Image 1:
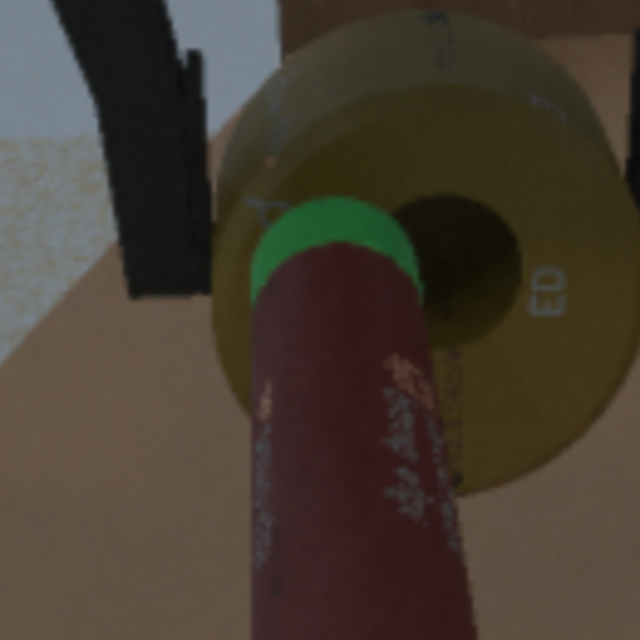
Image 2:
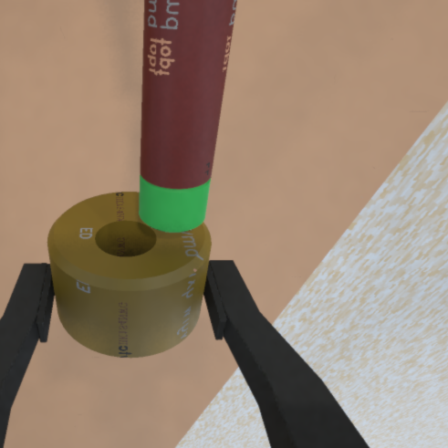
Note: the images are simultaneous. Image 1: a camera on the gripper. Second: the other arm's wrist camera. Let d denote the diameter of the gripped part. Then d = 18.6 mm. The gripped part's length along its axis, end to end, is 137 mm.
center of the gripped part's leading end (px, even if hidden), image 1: (333, 275)
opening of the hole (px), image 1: (441, 274)
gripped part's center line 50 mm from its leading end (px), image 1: (350, 484)
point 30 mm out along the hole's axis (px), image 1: (461, 384)
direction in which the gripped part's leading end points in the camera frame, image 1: [0.00, -0.58, 0.81]
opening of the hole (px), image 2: (125, 237)
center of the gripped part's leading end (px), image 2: (171, 215)
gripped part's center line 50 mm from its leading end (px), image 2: (189, 11)
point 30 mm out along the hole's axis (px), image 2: (125, 146)
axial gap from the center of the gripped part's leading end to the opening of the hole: 11.0 mm
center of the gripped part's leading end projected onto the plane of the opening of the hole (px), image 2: (168, 246)
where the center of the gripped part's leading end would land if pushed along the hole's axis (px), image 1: (330, 238)

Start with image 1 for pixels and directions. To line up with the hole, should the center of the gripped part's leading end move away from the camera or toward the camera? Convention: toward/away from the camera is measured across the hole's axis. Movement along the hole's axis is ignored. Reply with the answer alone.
away

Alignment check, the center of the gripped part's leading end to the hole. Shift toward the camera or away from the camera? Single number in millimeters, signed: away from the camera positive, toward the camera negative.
+6.5

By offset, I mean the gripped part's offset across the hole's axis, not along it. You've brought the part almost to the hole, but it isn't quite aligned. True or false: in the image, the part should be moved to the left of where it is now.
False

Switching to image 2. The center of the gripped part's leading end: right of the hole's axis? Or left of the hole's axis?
right

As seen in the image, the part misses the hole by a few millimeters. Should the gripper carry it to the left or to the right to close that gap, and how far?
To the left, 13.3 mm
